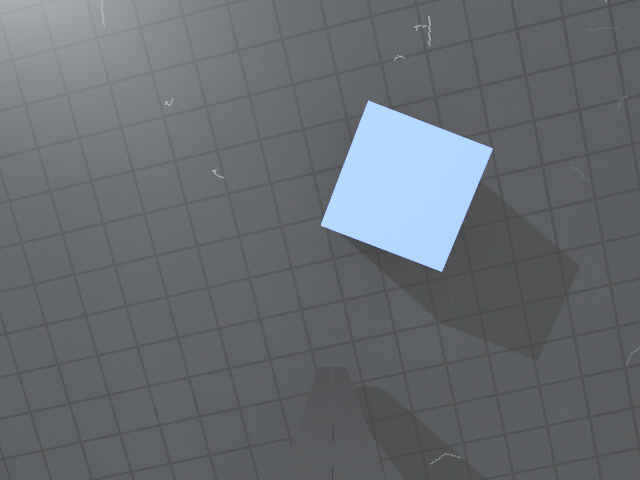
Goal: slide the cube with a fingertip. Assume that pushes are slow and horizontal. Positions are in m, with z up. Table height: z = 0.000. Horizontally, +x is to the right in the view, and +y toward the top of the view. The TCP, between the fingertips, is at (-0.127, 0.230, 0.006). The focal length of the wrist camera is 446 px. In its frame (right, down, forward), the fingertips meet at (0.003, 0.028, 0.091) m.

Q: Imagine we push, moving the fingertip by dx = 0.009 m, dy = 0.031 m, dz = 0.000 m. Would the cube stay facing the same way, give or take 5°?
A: Yes
